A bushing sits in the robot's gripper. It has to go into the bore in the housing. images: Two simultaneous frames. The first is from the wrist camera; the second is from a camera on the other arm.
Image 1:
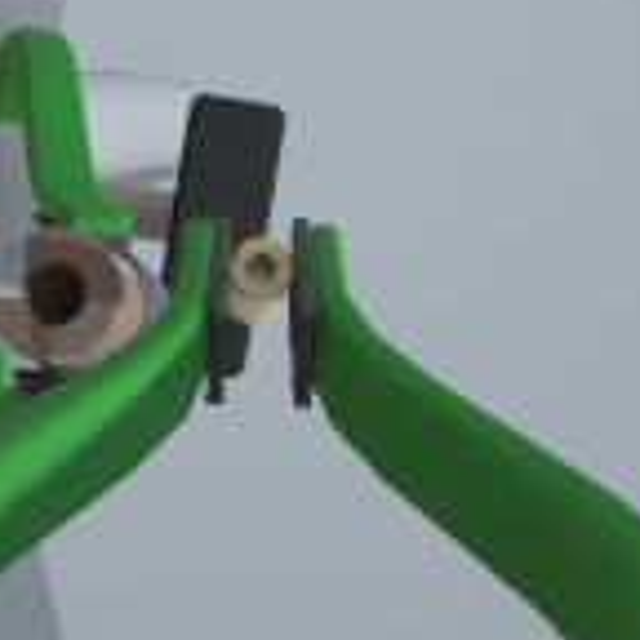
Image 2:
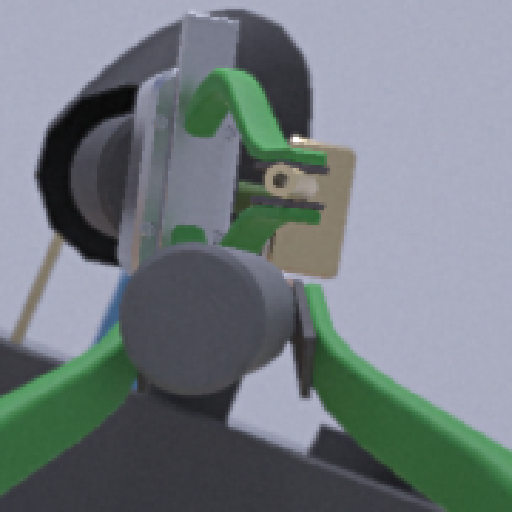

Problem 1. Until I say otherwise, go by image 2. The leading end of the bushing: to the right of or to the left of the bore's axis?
Right
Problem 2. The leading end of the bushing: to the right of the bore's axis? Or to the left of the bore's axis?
Right
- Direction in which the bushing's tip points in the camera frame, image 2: [-0.21, -0.06, -0.98]
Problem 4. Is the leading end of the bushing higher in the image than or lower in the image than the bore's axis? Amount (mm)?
Higher, 25 mm
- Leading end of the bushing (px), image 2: (280, 180)
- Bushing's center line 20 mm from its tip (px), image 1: (258, 281)
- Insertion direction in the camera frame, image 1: [0.02, 0.27, 0.96]
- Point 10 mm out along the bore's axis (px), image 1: (40, 286)
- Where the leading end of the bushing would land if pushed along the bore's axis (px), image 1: (254, 299)
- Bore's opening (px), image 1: (55, 293)
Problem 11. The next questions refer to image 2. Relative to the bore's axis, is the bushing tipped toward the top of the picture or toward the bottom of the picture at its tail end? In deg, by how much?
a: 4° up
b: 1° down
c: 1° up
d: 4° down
a
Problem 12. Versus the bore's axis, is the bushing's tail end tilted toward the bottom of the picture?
No
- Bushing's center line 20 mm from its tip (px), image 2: (295, 184)
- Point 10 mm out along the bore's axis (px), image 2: (268, 307)
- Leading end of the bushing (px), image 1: (253, 297)
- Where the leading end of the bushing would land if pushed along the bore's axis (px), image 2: (278, 178)
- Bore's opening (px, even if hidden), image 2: (260, 308)
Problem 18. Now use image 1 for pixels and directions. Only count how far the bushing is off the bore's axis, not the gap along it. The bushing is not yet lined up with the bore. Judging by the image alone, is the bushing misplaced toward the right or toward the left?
Toward the right
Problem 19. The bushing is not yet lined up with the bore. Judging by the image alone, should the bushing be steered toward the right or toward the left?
Toward the left
